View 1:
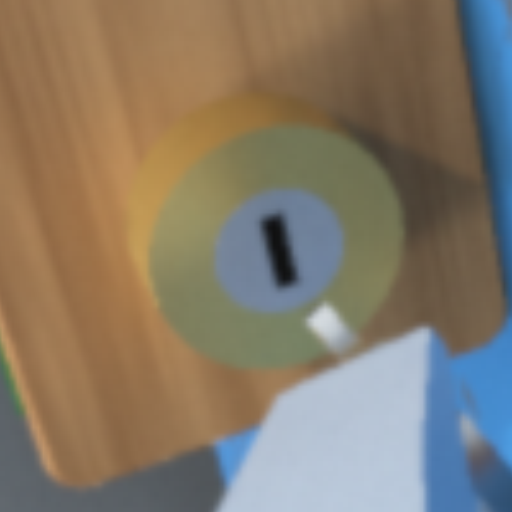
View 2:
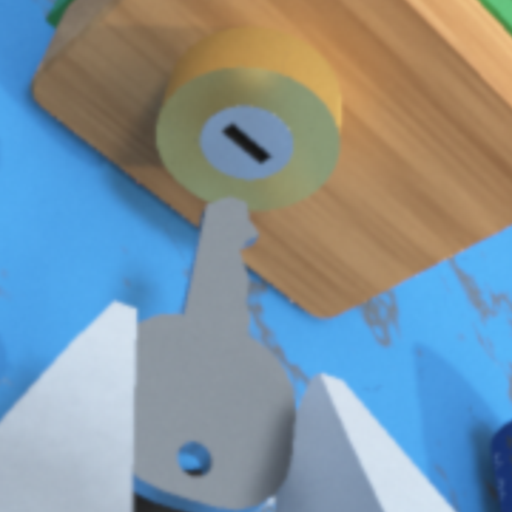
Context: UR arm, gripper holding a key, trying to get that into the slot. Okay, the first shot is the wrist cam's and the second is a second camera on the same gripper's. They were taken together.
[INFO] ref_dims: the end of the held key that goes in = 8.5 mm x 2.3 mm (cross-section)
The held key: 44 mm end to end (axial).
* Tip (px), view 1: (319, 319)
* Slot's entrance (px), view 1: (279, 251)
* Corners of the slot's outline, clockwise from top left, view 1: (258, 219), (282, 211), (299, 282), (276, 290)
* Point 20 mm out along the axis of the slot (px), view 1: (337, 330)
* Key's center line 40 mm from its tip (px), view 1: (506, 502)
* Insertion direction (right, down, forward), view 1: [-0.35, -0.41, 0.84]
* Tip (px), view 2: (235, 204)
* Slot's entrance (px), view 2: (246, 143)
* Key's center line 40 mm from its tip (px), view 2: (189, 467)
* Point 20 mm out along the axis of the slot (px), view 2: (233, 232)
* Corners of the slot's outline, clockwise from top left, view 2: (220, 131), (232, 122), (272, 156), (260, 164)
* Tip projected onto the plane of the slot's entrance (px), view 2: (245, 138)
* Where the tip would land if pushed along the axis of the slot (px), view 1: (276, 260)
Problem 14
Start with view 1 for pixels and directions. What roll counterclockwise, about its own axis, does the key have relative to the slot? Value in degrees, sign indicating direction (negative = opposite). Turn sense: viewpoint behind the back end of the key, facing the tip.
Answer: +23
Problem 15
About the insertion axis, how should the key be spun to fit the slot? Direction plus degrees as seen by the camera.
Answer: CW 23°
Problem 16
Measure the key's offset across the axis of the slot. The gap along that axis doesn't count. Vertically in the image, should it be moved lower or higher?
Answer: Higher
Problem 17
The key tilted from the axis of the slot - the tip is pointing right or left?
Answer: Left
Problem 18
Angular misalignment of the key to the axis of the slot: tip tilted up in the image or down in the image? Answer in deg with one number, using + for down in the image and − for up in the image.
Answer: +3
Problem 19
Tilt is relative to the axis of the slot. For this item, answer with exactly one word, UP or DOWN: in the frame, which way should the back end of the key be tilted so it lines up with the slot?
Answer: DOWN
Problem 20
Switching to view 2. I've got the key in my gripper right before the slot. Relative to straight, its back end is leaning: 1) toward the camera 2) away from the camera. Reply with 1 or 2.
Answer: 2
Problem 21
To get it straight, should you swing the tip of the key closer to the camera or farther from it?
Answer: farther
